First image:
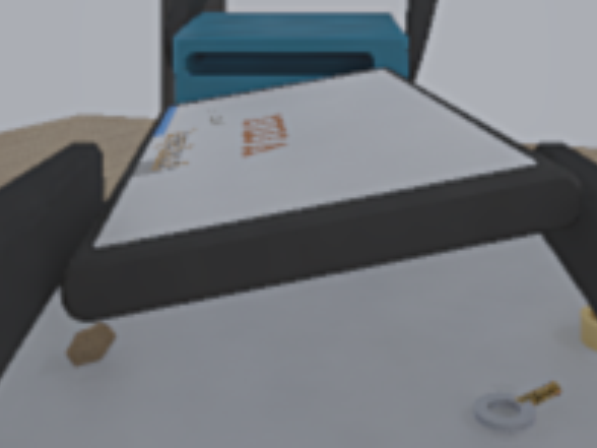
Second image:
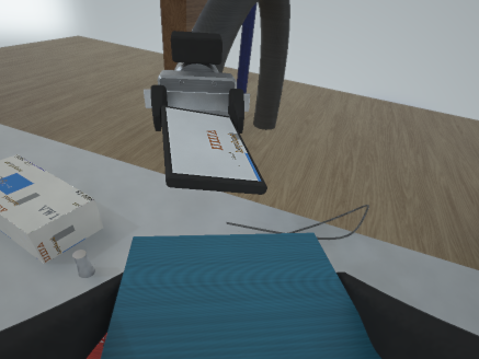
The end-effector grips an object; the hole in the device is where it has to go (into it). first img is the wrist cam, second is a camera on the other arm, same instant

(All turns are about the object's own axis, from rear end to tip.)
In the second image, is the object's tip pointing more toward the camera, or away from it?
Toward
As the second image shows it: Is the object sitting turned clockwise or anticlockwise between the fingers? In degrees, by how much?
9 degrees clockwise
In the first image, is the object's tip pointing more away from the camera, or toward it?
Away
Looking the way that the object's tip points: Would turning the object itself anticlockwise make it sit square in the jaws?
No
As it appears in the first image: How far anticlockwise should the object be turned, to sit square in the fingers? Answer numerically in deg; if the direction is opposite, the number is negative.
-9
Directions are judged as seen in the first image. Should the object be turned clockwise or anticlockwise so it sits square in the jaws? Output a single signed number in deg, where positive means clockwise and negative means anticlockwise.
9
